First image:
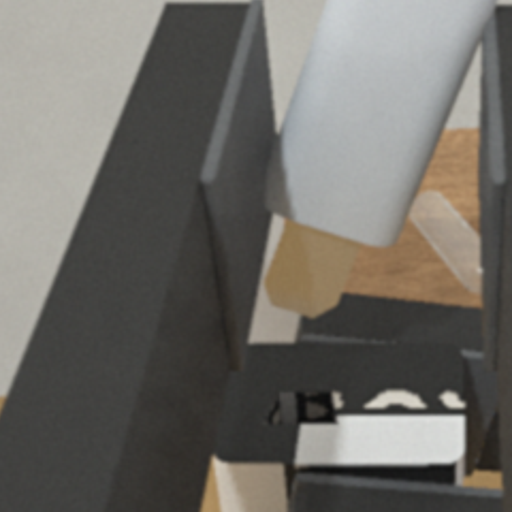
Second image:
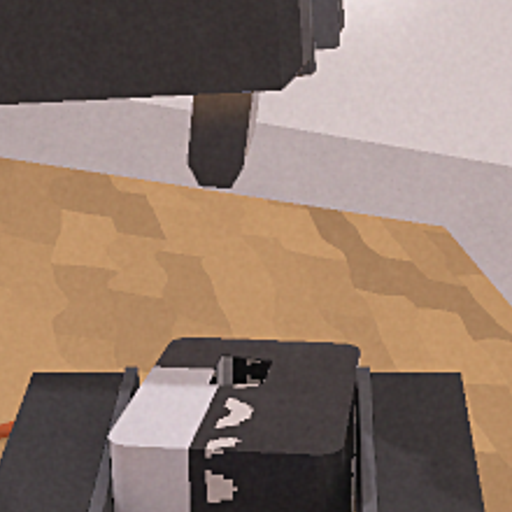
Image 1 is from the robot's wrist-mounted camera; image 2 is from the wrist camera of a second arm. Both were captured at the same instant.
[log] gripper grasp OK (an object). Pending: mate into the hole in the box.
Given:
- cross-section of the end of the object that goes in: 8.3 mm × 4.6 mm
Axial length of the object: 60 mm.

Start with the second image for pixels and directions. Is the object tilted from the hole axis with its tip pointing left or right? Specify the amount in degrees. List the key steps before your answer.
Tip at [219, 175]
10 mm back along its center line: [231, 68]
If it were straight, that would be at [217, 53]
The difference has a component of 14.1 px right
At about 12.2 px/mm, that's 14.1 / 12.2 = 1.2 mm
Its tail end leans asin(1.2 / 10) = 7° that way, so its tip points left
=> Left, 7°

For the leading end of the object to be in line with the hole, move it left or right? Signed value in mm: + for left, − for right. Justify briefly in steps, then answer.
Tip at [219, 175], hole at [241, 370]
Gap along the axis ≈ 17.8 mm
Pushed straight in, it lands at [222, 370]
Its miss has a component of 18.3 px left
Scale that way ≈ 10.82 px/mm
Offset = 18.3 / 10.82 = 1.7 mm
=> -1.7

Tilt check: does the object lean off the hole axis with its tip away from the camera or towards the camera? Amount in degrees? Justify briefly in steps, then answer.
If it were straight, the object would be seen about 80° from end-on
It's seen about 58° from end-on
Its tail end leans 80 - 58 = 22° towards the camera, so its tip points away from the camera
=> Away, 22°

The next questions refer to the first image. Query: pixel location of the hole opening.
[303, 407]

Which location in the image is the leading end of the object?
[293, 305]

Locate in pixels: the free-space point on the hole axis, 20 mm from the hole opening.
[292, 279]

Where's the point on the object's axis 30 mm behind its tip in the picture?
[386, 66]

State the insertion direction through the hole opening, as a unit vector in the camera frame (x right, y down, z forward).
[-0.02, 0.86, 0.51]

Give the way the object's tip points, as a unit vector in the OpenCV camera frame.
[-0.37, 0.88, 0.31]

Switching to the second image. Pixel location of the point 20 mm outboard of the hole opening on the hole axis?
[238, 150]

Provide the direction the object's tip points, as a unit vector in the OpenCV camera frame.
[-0.16, 0.70, 0.70]

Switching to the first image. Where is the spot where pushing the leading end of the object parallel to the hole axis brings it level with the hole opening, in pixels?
[302, 418]

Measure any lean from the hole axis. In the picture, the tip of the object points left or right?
left
